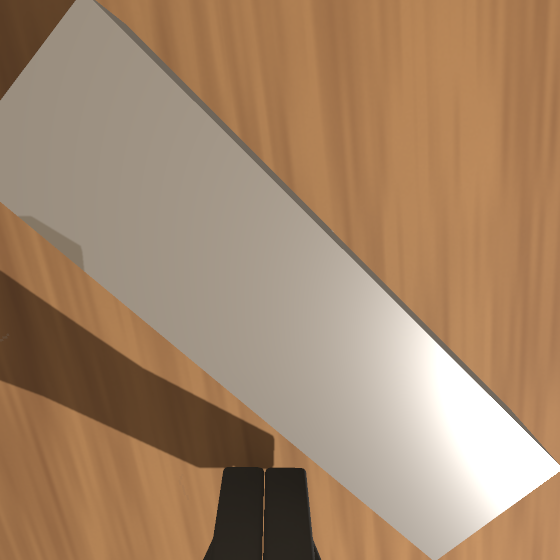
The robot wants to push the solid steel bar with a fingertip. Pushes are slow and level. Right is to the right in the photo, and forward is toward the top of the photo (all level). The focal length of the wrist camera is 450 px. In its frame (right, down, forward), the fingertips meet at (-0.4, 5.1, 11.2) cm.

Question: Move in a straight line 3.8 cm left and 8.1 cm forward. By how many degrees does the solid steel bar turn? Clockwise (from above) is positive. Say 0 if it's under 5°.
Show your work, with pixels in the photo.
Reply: The push goes from (264, 483) to (66, 146).
In the photo, it goes mostly up.
The center of mass is at (292, 313). Projected to the push's height, it's at (291, 305).
The push's line passes left of the center of mass.
Pushing up, left of the center of mass, turns it clockwise.
Answer: 12
